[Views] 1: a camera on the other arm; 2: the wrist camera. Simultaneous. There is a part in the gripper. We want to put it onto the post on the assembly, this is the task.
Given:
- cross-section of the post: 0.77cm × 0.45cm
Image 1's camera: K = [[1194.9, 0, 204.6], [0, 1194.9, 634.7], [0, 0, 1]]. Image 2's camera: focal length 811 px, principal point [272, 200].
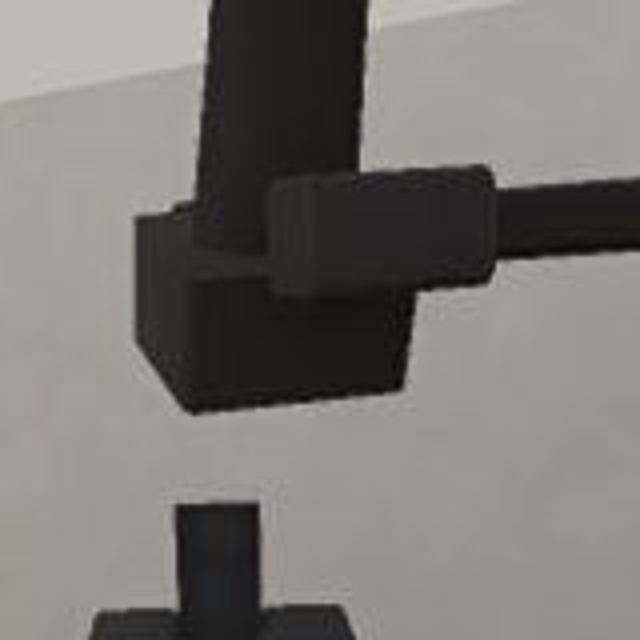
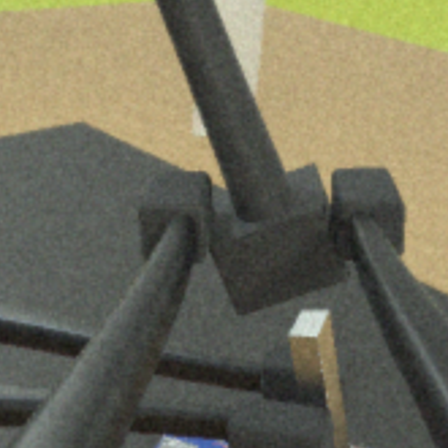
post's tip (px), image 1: [216, 494]
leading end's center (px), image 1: [265, 366]
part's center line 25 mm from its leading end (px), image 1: [287, 47]
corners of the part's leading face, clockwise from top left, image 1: [130, 340], [332, 322], [409, 394], [184, 418]
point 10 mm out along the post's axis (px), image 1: [214, 384]
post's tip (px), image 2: [309, 323]
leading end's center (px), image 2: [291, 269]
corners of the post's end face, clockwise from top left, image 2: [301, 310], [329, 310], [317, 336], [288, 335]
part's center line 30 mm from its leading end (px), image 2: [214, 75]
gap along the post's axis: 11.4 mm
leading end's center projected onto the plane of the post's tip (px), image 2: [303, 337]
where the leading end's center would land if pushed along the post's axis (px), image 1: [266, 492]
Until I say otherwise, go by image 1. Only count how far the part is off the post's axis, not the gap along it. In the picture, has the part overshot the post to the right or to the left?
It has overshot to the right.
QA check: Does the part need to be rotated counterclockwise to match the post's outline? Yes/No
No
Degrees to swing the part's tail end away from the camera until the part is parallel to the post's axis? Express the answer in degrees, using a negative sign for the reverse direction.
11
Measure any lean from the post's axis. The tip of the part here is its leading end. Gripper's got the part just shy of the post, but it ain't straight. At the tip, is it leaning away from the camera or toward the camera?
Away
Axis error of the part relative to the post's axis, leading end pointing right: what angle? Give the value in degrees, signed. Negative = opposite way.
-4
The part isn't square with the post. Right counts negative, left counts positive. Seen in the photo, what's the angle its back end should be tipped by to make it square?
4°
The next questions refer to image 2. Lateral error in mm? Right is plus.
-1.3 mm
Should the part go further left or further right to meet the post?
right
